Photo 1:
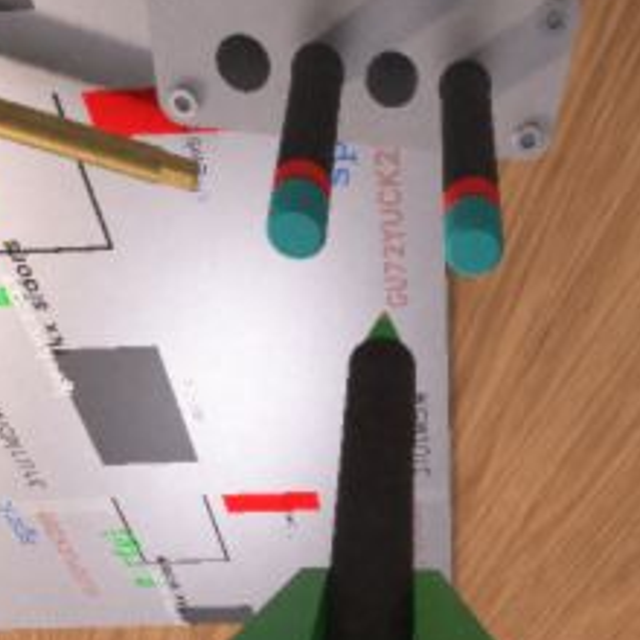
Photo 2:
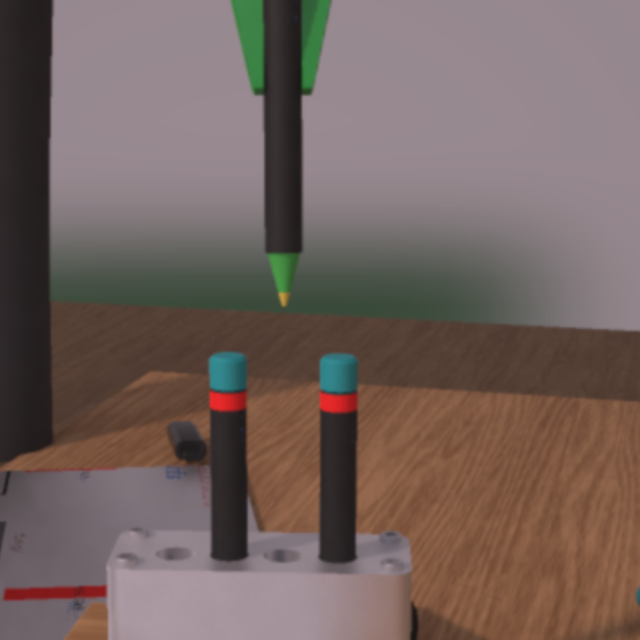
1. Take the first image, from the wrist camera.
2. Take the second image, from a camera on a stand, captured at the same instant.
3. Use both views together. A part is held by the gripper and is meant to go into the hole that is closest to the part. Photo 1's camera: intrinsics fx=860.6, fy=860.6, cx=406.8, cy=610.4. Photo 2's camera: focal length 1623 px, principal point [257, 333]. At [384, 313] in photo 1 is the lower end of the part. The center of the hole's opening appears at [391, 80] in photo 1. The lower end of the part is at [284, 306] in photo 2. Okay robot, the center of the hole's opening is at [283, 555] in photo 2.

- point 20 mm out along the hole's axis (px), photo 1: [390, 129]
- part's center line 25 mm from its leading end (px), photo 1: [380, 407]
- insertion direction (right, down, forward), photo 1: [0.01, -0.83, 0.56]
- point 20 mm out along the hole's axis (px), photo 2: [283, 488]
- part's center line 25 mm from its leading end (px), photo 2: [283, 214]
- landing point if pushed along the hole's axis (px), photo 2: [284, 559]
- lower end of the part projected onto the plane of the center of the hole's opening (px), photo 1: [392, 95]
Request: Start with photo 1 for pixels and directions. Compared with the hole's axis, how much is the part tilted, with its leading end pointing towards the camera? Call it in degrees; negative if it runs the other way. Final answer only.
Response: -5.5
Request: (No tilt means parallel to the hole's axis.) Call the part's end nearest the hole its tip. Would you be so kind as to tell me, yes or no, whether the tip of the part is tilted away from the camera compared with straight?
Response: Yes
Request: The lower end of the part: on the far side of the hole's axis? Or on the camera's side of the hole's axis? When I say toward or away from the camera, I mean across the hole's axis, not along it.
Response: far side
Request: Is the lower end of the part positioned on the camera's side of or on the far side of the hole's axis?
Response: far side
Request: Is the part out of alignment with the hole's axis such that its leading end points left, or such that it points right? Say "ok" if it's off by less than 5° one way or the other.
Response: ok
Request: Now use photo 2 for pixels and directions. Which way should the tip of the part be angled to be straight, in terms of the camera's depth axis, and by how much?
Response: Away from the camera, 5.5°
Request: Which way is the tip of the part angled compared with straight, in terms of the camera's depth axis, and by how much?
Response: Toward the camera, 5.5°
